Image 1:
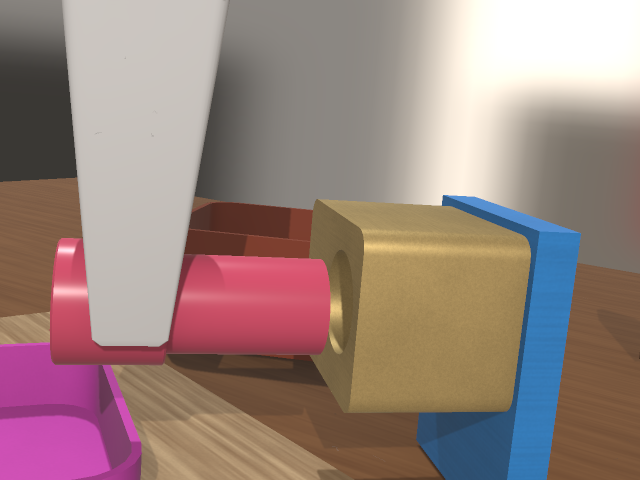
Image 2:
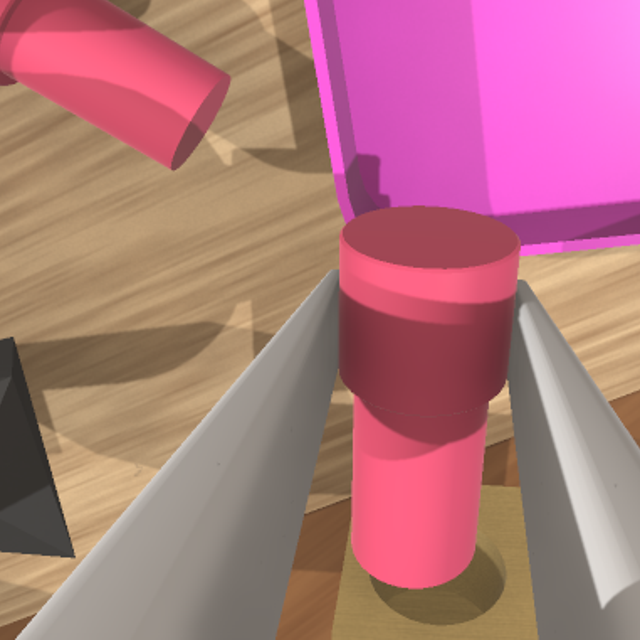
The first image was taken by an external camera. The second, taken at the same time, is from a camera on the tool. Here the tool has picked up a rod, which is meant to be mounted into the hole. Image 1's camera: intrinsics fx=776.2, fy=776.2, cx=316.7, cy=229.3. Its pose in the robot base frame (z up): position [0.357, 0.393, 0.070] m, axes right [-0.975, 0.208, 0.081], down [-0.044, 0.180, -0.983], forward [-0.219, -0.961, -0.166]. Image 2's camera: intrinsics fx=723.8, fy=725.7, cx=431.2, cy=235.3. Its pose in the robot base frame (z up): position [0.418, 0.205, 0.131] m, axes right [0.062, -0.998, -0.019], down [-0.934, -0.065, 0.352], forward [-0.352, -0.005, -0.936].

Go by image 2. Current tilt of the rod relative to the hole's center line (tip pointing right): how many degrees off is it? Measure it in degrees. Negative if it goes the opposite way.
1
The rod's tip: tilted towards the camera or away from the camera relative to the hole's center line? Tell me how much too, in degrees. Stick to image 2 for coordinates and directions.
0 degrees
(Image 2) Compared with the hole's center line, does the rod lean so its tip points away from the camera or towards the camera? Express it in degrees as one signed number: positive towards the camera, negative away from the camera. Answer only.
0
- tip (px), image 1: (318, 306)
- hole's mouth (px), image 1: (339, 301)
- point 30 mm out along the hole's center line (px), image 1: (226, 298)
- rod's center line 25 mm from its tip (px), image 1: (221, 304)
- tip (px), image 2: (413, 538)
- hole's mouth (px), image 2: (437, 566)
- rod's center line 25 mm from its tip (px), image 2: (419, 432)
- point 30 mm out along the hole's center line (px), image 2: (448, 441)
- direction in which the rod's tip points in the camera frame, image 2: [-0.05, 0.93, 0.36]
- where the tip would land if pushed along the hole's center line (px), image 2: (411, 564)
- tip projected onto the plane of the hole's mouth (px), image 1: (343, 307)
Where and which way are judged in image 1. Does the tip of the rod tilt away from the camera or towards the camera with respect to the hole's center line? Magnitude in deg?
1 degree away
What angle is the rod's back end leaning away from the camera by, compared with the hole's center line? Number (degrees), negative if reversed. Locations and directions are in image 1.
-1
